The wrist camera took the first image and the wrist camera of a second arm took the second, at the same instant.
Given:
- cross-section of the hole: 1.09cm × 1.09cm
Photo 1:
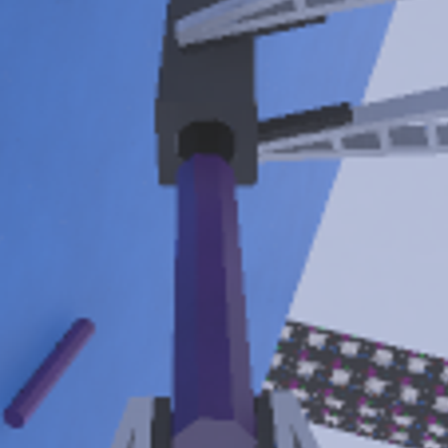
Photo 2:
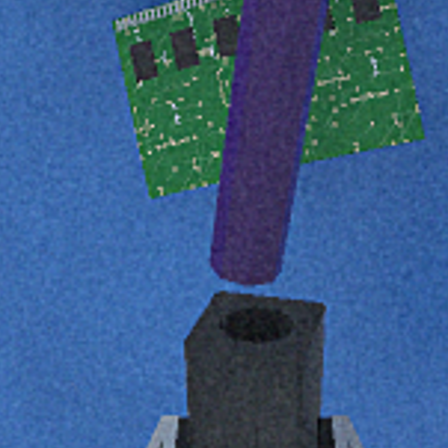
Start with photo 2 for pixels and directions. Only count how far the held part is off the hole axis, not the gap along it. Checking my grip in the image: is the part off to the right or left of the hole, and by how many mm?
Left, 1.8 mm
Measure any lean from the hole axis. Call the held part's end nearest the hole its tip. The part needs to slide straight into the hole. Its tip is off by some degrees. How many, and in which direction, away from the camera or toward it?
4.3 degrees, away from the camera.
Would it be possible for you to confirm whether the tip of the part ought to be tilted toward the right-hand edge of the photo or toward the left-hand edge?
It ought to be tilted toward the right-hand edge.
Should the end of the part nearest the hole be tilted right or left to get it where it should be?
right
